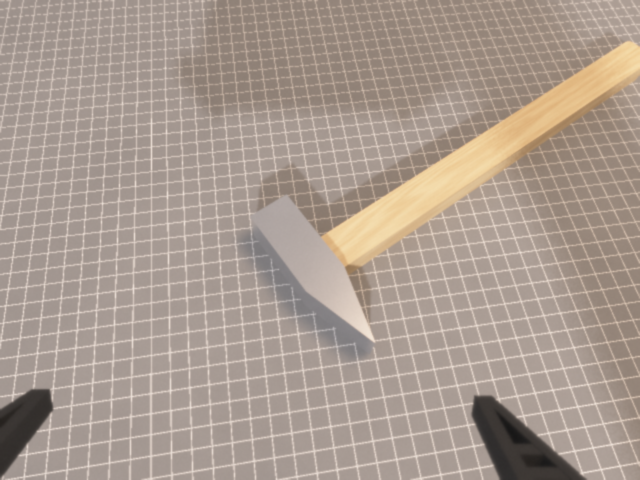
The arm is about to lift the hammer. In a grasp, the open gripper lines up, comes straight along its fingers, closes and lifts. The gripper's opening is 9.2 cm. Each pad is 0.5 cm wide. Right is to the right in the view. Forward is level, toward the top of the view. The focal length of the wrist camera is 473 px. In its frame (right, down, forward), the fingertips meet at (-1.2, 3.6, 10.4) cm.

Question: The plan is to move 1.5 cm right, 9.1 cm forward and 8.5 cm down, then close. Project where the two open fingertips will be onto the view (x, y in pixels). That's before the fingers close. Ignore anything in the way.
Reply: (223, 220) and (420, 224)

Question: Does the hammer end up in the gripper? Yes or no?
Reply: No
